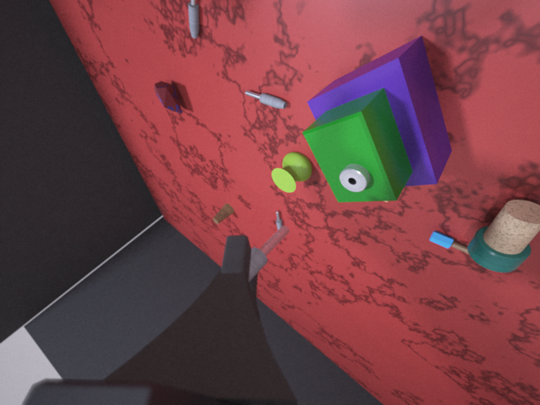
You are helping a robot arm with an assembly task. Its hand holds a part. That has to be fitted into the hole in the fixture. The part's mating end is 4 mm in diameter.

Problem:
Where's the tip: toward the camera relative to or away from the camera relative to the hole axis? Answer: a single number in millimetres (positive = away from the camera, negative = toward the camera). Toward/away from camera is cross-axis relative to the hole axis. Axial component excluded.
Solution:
3.7

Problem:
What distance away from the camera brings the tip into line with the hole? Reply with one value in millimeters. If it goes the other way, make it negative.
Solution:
-3.7

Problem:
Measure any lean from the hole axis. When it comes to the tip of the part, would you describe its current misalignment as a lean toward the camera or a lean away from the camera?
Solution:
Away

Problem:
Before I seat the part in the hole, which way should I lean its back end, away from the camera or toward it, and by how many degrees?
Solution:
Away from the camera, by 8.6 degrees.

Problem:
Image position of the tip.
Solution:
[286, 228]

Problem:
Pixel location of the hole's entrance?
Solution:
[352, 181]

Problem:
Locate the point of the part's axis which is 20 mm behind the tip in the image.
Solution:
[256, 259]

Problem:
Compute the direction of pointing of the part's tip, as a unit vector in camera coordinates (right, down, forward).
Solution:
[0.61, -0.51, 0.60]

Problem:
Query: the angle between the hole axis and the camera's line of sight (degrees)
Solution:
44.6°

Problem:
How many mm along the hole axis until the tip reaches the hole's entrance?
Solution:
41.7 mm

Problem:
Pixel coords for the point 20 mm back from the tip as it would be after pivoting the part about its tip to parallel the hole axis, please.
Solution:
[256, 263]

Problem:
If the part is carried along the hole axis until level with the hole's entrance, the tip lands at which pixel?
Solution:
[332, 173]

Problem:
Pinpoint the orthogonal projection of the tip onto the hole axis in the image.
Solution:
[307, 240]
